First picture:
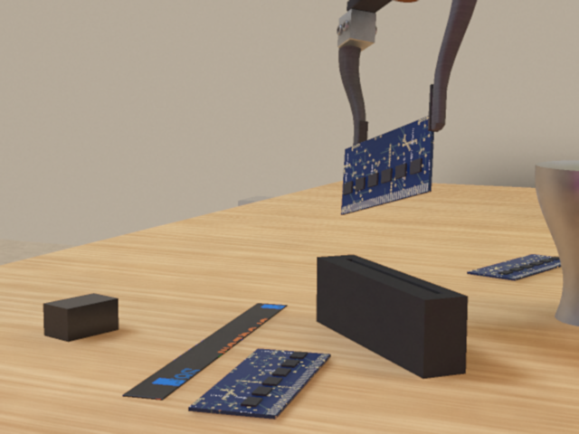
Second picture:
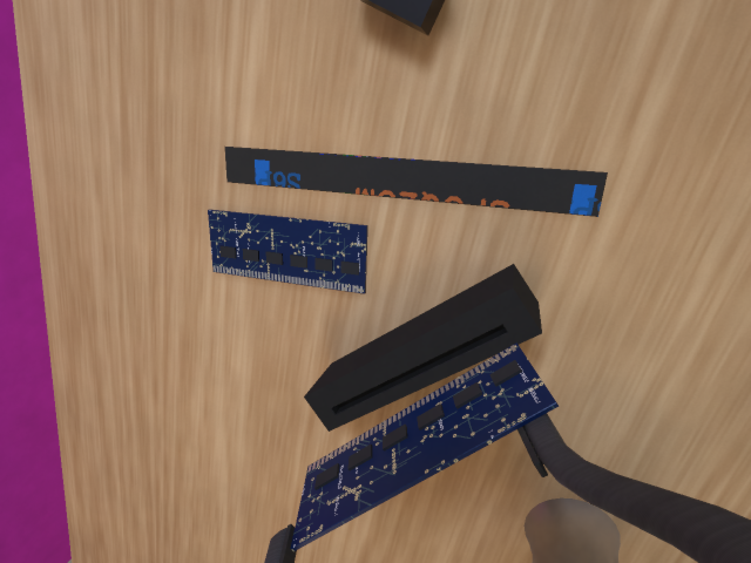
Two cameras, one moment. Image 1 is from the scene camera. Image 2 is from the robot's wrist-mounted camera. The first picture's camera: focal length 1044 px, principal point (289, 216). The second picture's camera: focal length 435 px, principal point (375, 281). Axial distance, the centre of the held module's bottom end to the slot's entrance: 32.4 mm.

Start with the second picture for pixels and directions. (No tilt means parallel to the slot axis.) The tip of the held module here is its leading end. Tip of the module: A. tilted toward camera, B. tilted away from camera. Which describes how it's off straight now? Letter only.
B
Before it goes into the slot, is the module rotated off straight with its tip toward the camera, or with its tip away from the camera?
It's rotated with its tip away from the camera.
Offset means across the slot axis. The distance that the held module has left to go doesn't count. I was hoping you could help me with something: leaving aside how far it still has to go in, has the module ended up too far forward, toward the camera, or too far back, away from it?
forward
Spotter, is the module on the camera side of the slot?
Yes
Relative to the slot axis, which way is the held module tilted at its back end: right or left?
Right
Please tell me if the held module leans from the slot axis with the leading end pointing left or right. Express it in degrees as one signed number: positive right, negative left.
-16
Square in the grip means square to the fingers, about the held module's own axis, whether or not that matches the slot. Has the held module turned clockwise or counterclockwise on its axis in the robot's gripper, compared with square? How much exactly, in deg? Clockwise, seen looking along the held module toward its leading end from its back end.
Counterclockwise, 3 deg
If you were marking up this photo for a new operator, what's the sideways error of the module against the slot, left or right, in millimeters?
Right, 4.4 mm
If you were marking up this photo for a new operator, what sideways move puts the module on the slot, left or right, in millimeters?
Left, 4.4 mm
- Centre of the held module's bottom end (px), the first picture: (382, 204)
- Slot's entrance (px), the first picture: (390, 274)
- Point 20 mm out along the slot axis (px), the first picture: (391, 232)
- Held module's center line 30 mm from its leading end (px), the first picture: (385, 143)
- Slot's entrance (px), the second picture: (410, 374)
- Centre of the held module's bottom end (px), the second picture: (408, 408)
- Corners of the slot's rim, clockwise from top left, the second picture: (331, 408), (501, 325), (506, 332), (335, 414)
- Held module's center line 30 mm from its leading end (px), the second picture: (414, 469)
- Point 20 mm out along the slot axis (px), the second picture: (398, 399)
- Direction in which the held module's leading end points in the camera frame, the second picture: [0.01, -0.32, 0.95]
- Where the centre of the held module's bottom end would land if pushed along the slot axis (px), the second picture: (425, 365)
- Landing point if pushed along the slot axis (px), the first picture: (381, 271)
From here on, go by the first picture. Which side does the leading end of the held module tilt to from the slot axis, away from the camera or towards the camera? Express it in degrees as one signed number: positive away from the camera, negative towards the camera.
-17
